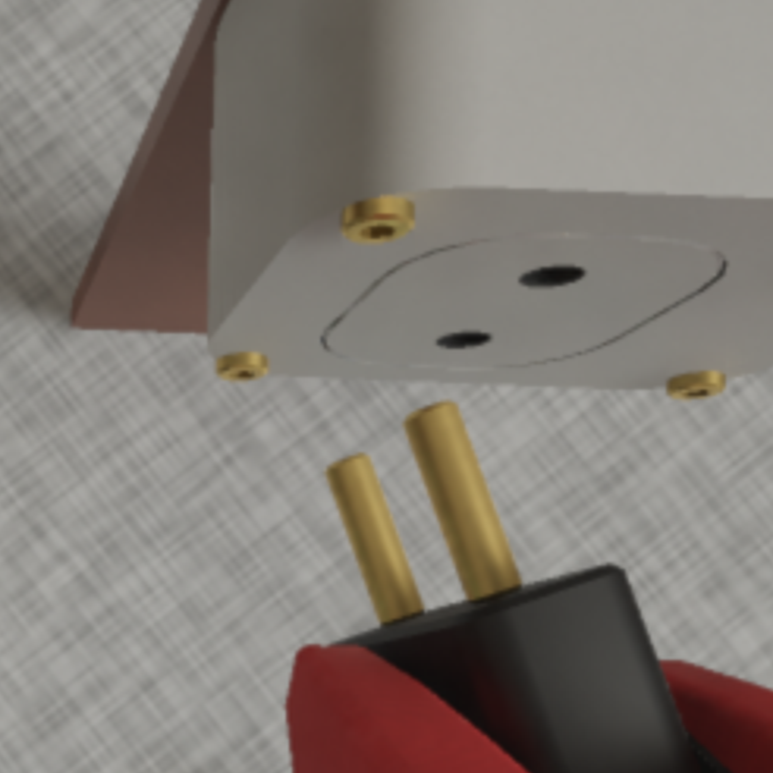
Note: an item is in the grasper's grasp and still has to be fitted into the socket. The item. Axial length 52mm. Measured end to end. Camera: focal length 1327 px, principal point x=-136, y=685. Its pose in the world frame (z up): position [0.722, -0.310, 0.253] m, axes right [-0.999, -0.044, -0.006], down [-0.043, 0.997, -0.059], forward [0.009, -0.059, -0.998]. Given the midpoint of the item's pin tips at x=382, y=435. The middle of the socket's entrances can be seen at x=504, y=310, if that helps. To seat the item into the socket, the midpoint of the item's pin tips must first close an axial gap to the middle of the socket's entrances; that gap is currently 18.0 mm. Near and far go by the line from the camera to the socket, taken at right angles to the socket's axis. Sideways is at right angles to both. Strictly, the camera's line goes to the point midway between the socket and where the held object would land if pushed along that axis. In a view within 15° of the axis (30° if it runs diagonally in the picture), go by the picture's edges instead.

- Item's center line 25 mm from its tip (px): x=479, y=701
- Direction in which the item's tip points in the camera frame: [-0.32, -0.95, 0.05]
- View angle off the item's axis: 84.6°
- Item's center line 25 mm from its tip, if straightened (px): x=376, y=716
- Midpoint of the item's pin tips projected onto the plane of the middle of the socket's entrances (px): x=386, y=238
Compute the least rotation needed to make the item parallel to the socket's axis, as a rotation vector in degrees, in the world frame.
[0, 0, -21]
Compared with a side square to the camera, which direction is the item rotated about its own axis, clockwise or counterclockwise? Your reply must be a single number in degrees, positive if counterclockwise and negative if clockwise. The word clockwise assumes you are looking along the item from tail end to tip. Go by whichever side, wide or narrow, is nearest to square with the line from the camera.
-23.9
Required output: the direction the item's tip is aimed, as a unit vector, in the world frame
[0.36, -0.93, 0.01]
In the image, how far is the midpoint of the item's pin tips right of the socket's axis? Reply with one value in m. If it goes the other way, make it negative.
-0.0104
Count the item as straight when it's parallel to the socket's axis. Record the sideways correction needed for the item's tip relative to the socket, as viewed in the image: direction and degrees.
Right, 19.4°
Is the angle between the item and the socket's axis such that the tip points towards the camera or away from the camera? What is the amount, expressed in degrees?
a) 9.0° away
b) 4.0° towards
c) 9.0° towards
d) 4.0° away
c
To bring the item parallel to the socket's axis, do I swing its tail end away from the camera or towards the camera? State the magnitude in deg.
Towards, 9.0°
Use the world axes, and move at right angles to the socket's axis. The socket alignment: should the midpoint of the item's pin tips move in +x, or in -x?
-x
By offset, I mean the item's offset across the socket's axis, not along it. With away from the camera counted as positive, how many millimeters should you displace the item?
22.8 mm
